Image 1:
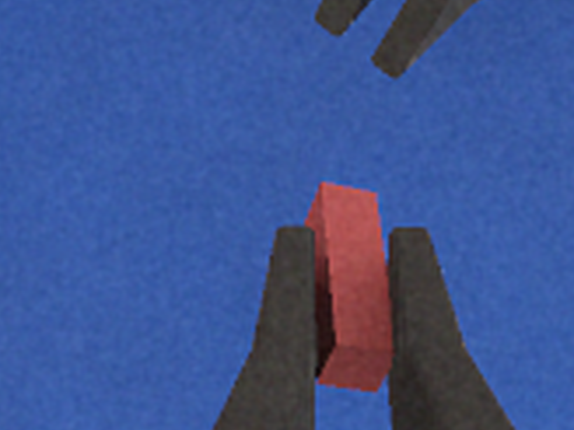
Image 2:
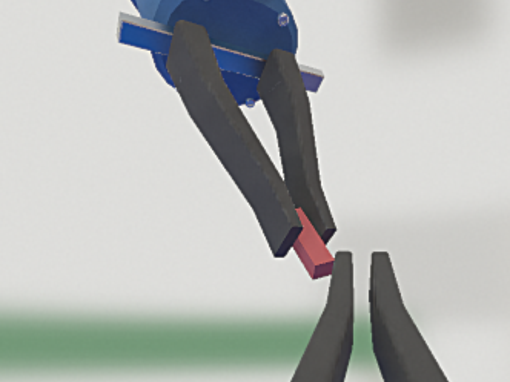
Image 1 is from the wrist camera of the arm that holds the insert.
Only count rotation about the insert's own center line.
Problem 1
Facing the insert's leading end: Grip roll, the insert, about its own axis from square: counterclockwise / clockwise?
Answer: Counterclockwise
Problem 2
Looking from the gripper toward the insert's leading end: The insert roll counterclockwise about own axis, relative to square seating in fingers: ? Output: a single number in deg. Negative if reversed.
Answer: -16
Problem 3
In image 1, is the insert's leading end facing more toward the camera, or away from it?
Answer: Away
